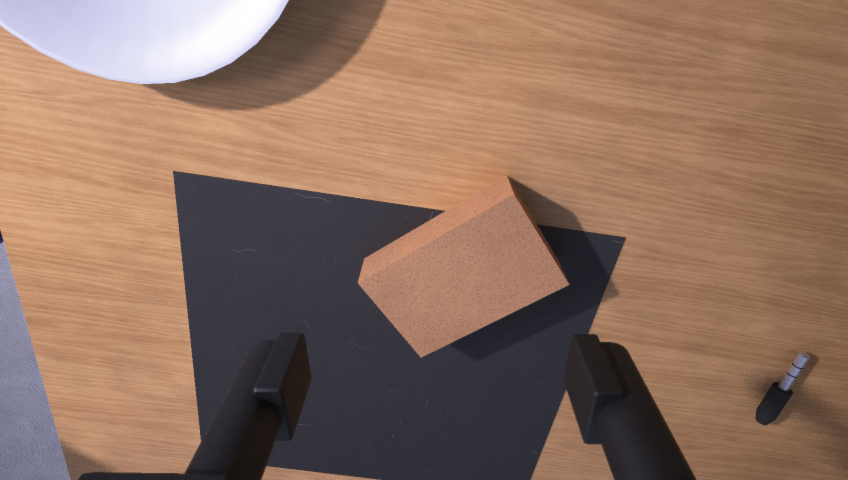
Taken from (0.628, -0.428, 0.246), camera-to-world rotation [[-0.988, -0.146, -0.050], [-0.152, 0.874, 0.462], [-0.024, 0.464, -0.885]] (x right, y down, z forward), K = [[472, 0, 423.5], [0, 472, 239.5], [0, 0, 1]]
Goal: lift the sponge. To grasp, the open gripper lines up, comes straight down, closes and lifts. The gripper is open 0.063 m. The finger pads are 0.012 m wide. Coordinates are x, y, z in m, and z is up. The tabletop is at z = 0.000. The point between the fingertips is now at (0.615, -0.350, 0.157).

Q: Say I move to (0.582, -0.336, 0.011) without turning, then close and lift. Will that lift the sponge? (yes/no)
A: no

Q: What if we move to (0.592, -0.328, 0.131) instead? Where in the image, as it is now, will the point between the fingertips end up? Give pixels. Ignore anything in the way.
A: (496, 366)

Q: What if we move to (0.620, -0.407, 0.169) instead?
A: (463, 142)

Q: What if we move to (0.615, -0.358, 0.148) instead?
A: (441, 311)

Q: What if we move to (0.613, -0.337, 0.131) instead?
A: (435, 333)

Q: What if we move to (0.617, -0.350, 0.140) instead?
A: (429, 313)

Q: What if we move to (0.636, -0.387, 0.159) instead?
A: (363, 213)

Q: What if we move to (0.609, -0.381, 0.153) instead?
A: (483, 242)
